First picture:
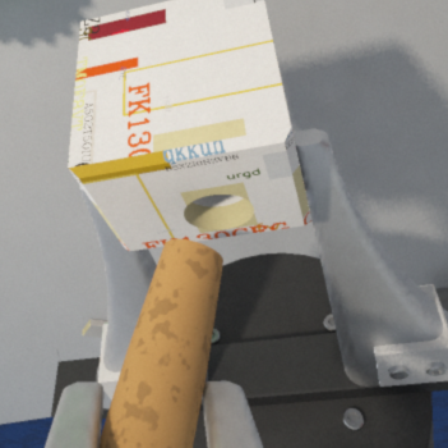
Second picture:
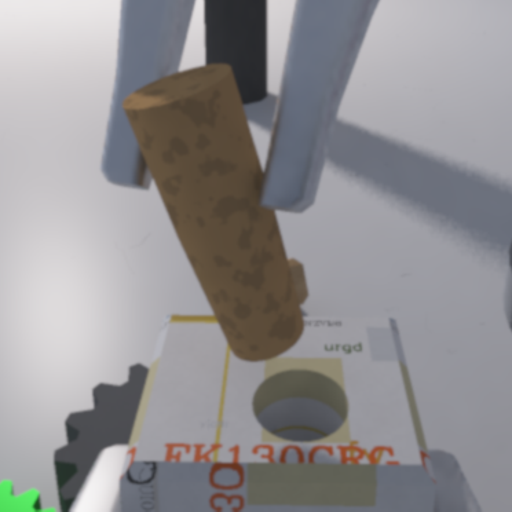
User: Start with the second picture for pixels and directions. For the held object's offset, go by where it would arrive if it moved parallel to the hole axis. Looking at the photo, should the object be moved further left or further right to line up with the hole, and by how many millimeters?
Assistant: Further right, 4 mm
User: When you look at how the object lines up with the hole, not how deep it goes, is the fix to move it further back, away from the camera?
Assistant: No
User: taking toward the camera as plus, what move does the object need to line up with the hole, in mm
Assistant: +3 mm
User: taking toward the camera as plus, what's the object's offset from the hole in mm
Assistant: -3 mm
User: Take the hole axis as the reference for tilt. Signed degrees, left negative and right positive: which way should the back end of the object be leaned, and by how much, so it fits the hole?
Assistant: +17°
